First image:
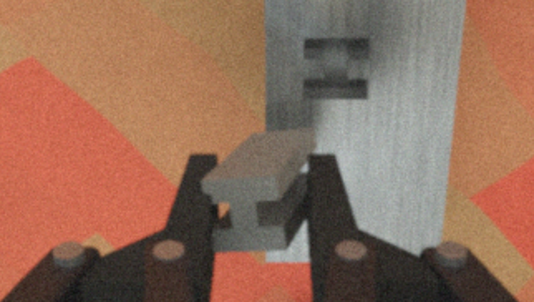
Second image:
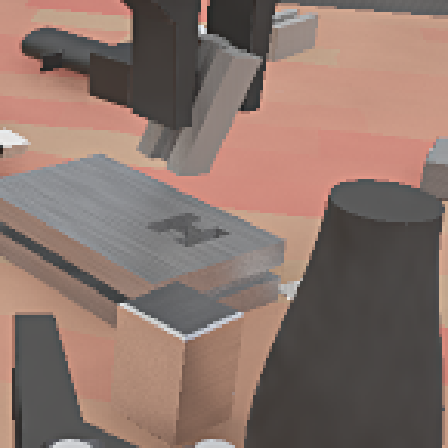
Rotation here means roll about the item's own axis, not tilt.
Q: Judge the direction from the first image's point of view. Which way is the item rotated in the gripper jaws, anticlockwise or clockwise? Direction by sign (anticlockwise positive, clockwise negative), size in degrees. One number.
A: +9
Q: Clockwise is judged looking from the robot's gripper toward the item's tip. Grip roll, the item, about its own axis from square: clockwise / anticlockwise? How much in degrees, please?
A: 9° anticlockwise
